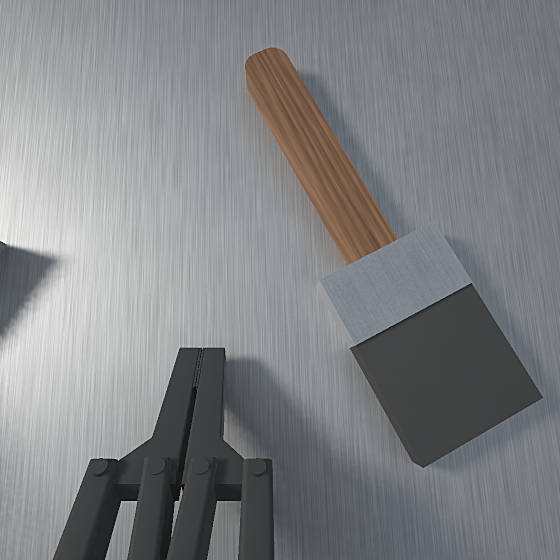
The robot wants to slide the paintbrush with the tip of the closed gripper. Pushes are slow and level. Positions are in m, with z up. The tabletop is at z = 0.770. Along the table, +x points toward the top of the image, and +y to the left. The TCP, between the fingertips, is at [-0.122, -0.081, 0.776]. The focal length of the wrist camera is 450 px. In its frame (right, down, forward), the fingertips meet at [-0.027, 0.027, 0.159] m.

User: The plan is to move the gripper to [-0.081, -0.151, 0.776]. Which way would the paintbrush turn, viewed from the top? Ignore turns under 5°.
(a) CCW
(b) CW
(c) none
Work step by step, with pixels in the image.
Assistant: The push goes from [203, 356] to [393, 245].
In the image, it goes mostly right.
The center of mass is at [380, 265].
The push's line passes above the center of mass.
Pushing right, above the center of mass, turns it clockwise.
Answer: b

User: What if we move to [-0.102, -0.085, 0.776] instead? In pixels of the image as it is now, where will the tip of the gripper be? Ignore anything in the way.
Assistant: [215, 299]

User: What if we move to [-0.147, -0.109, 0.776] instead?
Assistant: [282, 431]
